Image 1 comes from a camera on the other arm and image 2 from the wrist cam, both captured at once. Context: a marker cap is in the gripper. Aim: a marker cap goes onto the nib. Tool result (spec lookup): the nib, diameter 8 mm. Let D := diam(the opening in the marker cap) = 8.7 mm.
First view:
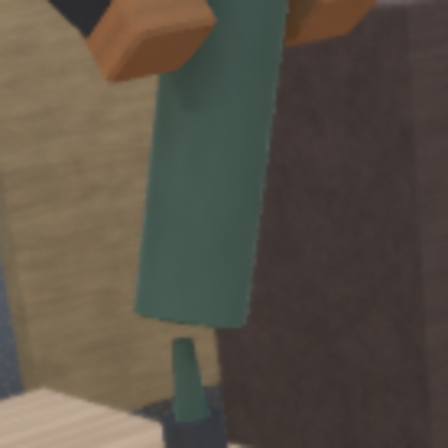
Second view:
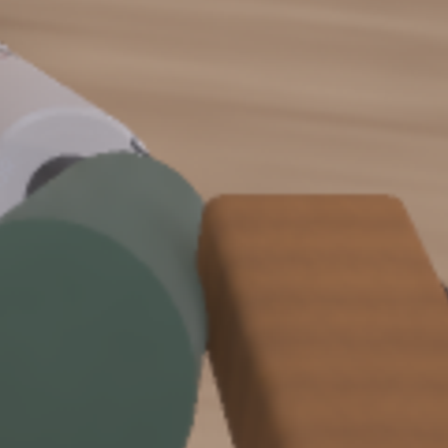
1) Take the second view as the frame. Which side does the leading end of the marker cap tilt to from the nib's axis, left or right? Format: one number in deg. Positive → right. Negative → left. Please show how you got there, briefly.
Leading end at x=125, y=245
30 mm back along its center line: x=82, y=315
If it were straight, that would be at x=241, y=364
The difference has a component of 153.0 px left
At about 19.36 px/mm, that's 153.0 / 19.36 = 7.9 mm
Its tail end leans asin(7.9 / 30) = 15° that way, so its leading end points right
Answer: 15

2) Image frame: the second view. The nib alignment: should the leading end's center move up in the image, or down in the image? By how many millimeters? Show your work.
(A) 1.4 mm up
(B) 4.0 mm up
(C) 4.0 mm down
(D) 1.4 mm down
Leading end at x=125, y=245, nib at x=123, y=259
Gap along the axis ≈ 2.4 mm
Pushed straight on, it lands at x=119, y=238
Its miss has a component of 21.0 px up in the image
Scale that way ≈ 14.8 px/mm
Offset = 21.0 / 14.8 = 1.4 mm
Answer: D

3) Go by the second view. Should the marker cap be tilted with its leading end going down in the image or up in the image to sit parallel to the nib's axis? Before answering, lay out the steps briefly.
Leading end at x=125, y=245
30 mm back along its center line: x=82, y=315
If it were straight, that would be at x=241, y=364
The difference has a component of 41.9 px up in the image
At about 20.54 px/mm, that's 41.9 / 20.54 = 2.0 mm
Its tail end leans asin(2.0 / 30) = 4° that way, so its leading end points down in the image
Answer: up
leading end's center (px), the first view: x=189, y=319
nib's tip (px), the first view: x=182, y=339
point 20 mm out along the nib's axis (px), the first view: x=158, y=154
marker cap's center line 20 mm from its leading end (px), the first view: x=211, y=129
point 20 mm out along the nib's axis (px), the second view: x=190, y=331
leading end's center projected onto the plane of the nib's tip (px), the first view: x=192, y=340
